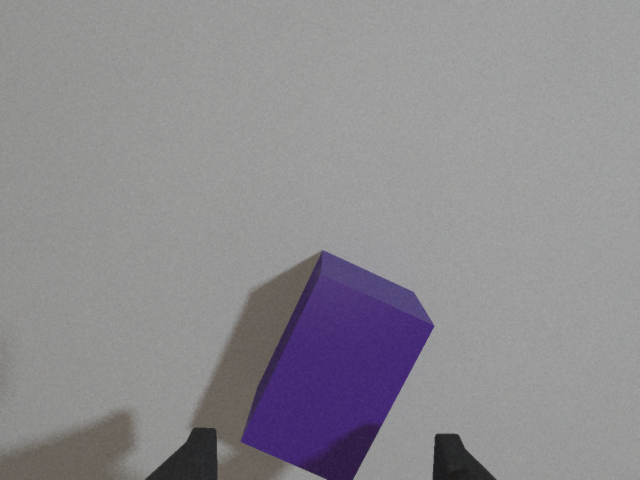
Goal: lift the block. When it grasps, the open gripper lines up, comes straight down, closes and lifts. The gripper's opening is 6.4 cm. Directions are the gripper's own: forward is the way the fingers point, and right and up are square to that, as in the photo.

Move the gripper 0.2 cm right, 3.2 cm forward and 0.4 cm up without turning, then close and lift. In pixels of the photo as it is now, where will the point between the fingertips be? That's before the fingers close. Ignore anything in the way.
(330, 396)

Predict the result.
It's held firmly, and lifts cleanly.
